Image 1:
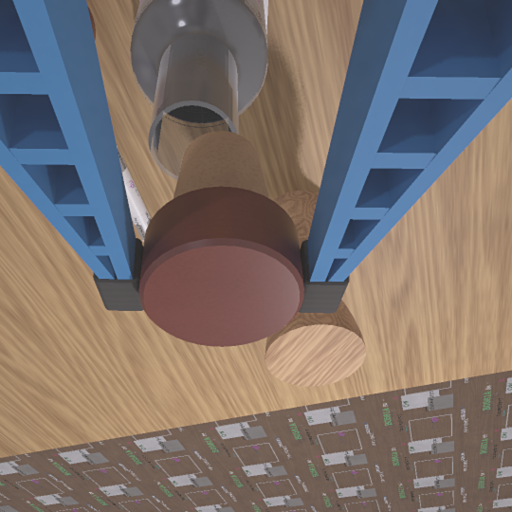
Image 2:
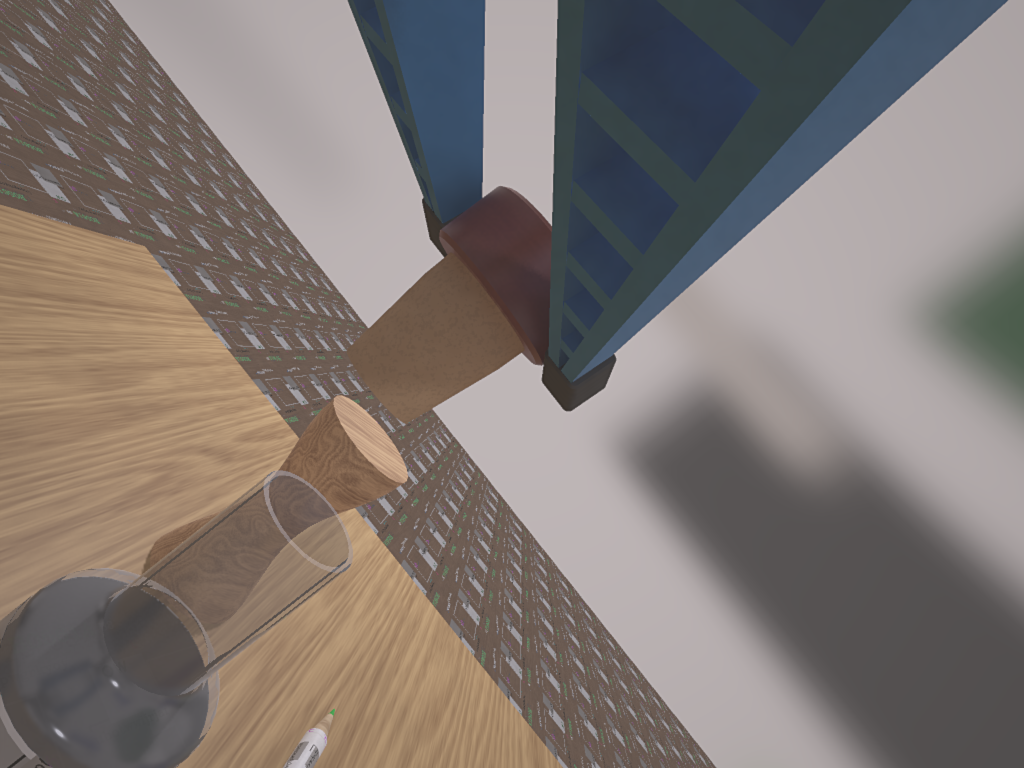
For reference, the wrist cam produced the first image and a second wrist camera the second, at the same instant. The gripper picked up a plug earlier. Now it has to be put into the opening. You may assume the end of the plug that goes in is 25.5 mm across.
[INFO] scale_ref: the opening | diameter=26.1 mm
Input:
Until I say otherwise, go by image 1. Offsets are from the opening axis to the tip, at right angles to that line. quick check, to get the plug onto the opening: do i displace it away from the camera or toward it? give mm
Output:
away from the camera, 15.9 mm

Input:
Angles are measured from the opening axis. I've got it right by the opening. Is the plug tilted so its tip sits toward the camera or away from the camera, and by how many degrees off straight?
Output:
Tip toward the camera, 4°

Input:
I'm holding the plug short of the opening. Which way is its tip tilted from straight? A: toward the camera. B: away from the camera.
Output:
A

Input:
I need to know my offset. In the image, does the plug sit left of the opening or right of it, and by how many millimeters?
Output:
Right of it, 8.1 mm

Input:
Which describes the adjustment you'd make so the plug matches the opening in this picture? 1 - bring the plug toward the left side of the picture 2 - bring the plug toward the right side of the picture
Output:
1
